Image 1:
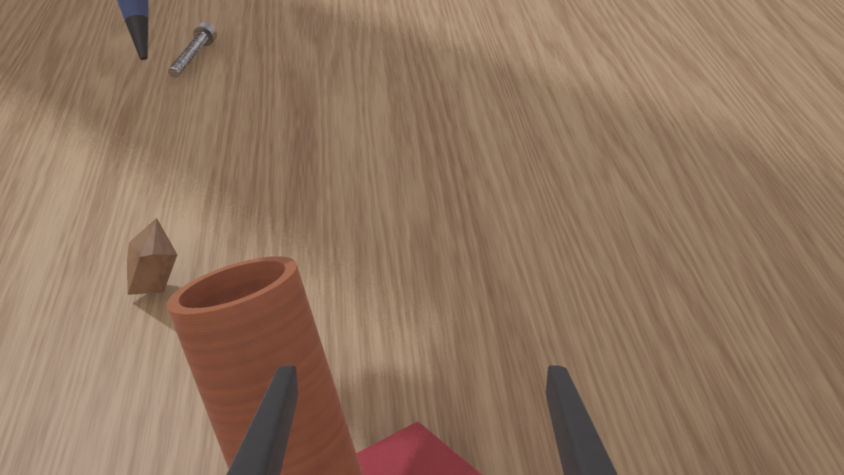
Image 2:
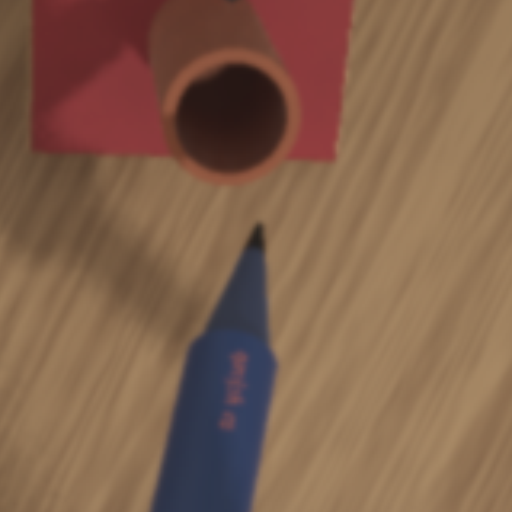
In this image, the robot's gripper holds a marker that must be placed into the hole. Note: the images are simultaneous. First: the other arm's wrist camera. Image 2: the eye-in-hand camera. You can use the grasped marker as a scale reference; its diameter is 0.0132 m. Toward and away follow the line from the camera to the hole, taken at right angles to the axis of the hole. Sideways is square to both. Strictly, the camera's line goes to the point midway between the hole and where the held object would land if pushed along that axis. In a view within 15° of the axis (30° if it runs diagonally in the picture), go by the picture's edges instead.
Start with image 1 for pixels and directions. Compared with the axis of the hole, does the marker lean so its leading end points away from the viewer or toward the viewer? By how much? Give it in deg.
Toward, 26 degrees

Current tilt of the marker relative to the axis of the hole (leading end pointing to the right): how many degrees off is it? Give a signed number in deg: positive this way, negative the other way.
-8

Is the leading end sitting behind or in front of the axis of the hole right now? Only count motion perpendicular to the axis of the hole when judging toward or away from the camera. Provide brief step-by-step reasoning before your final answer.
Image 1: leading end at (143, 58), hole at (232, 283)
Image 2: leading end at (259, 225), hole at (231, 119)
Let g be the gap along the axis, d the offset away from image 1's camera, and s the offset to the right in image 1
s ≈ -1.7 mm
In image 1 it looks 41.7 mm out along the axis: 0.96 g + 0.29 d = 41.7
In image 2 it looks 16.6 mm out along the axis: 0.28 g + 0.82 d - 0.49 s = 16.6
Solving: g = 42.0 mm, d = 4.9 mm
Final answer: Behind

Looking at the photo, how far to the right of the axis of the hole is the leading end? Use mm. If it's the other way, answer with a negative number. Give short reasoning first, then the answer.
Leading end at (143, 58), hole at (232, 283)
Gap along the axis ≈ 42.2 mm
Pushed straight in, it lands at (221, 279)
Its miss has a component of 9.4 px to the left
Scale that way ≈ 5.51 px/mm
Offset = 9.4 / 5.51 = 1.7 mm
Final answer: -1.7
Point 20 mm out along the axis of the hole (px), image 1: (197, 181)
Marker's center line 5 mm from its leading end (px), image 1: (138, 31)
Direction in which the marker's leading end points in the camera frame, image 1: [0.23, 0.96, -0.15]
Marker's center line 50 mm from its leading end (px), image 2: (207, 478)
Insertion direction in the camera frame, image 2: [0.00, -0.47, 0.88]
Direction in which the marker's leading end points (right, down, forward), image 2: [0.21, -0.77, 0.60]
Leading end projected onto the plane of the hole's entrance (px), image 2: (234, 146)
